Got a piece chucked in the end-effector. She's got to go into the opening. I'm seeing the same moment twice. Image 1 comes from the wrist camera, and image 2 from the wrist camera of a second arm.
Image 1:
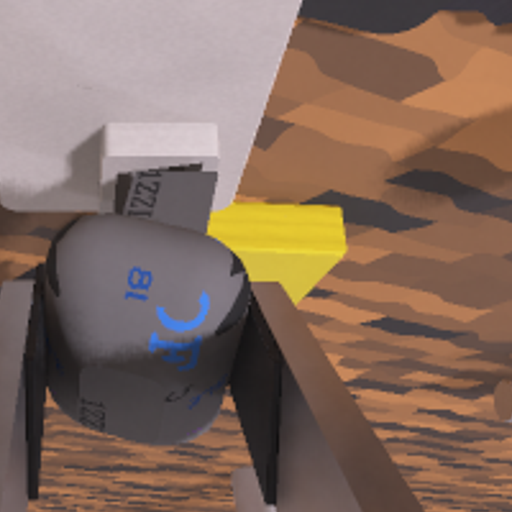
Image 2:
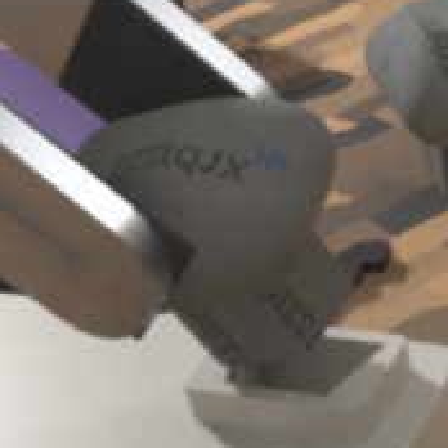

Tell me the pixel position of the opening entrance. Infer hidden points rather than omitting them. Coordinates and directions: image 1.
[154, 195]
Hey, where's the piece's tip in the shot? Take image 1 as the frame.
[171, 208]
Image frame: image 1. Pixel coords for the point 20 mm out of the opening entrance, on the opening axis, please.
[161, 332]
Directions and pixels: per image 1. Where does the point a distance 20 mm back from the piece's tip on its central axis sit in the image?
[140, 327]
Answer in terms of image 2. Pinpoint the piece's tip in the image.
[280, 329]
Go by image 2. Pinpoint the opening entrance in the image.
[294, 361]
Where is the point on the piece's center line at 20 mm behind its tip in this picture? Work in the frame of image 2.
[185, 217]
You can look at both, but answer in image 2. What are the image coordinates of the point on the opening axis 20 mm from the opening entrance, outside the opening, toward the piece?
[258, 220]
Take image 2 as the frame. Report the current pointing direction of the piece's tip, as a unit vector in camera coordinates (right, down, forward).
[0.48, 0.61, 0.63]
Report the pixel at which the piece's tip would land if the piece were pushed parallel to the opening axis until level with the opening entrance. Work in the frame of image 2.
[285, 350]
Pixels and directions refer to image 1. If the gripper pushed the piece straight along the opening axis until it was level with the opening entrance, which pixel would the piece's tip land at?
[170, 188]
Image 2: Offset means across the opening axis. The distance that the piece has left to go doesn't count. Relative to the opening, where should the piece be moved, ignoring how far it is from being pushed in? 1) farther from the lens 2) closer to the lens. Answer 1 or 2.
2
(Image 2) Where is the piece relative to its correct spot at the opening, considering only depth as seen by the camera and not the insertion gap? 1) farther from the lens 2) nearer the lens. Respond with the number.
1
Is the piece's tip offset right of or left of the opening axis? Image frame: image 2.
left
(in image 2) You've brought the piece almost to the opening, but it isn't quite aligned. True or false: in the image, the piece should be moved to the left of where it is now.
False
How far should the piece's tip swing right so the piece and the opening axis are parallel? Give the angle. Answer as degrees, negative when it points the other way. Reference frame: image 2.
-21
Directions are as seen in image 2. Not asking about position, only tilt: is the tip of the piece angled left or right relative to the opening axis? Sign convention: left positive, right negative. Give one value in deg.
-21
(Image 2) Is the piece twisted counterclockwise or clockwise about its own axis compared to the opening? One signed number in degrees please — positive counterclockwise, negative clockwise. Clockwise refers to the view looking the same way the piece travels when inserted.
1
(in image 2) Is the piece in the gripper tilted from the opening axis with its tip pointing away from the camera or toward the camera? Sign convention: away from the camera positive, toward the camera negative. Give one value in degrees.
4
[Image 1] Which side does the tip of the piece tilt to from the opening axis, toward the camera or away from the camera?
away
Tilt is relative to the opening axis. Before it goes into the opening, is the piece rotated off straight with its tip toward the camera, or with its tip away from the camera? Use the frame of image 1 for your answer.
It's rotated with its tip away from the camera.
